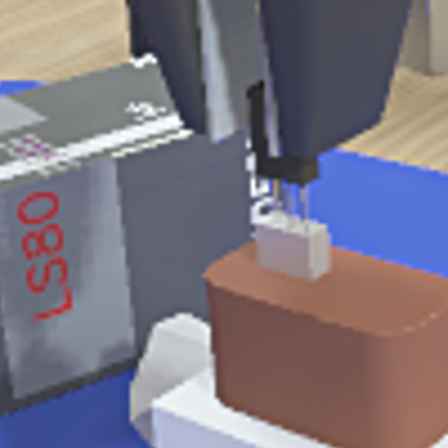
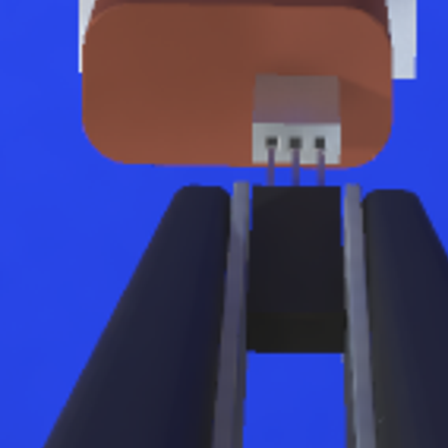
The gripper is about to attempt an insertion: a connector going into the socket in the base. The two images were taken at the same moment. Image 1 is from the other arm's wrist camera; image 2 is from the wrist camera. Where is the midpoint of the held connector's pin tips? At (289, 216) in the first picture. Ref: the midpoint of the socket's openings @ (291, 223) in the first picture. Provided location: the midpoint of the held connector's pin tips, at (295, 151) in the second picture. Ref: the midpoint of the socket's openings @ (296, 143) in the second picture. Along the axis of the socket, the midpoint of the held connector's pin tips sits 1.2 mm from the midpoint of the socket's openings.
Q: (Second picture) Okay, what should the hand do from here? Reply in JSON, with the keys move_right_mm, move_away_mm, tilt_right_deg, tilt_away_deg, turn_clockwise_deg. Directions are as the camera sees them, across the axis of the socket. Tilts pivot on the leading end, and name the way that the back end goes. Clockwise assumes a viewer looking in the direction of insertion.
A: {"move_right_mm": 0.0, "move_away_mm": 0.1, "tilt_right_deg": -1, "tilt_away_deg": 0, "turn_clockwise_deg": 0}
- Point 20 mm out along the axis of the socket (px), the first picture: (281, 85)
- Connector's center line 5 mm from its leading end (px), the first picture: (287, 182)
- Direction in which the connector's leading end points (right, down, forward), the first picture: [0.09, 0.96, 0.28]
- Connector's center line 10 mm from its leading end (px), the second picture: (295, 242)
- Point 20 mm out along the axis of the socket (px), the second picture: (293, 342)
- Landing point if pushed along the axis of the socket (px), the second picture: (296, 142)
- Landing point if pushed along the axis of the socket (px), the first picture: (290, 224)
